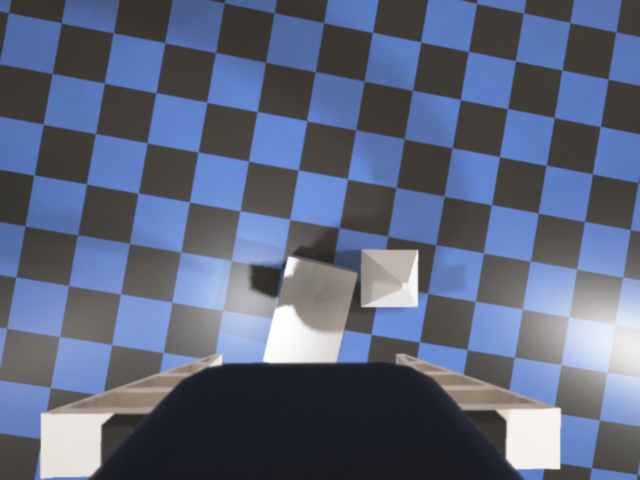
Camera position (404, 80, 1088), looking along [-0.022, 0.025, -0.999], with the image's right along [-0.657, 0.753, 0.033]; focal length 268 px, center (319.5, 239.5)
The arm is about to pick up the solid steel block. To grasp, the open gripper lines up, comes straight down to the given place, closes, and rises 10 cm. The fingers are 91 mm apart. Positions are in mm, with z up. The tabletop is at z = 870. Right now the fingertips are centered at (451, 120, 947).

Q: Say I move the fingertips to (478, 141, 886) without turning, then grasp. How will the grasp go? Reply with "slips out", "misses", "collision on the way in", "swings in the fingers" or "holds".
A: slips out

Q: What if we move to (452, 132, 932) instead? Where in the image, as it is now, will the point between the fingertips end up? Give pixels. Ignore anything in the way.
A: (324, 362)

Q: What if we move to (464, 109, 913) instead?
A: (283, 340)

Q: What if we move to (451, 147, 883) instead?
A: (336, 343)

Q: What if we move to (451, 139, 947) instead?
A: (336, 382)
